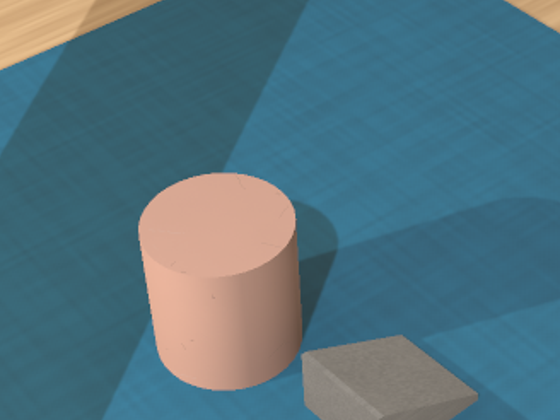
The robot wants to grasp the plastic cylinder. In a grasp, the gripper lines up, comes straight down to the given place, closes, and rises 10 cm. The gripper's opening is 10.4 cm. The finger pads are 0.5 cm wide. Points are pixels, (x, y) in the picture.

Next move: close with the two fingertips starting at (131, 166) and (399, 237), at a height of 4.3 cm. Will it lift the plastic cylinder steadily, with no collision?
No
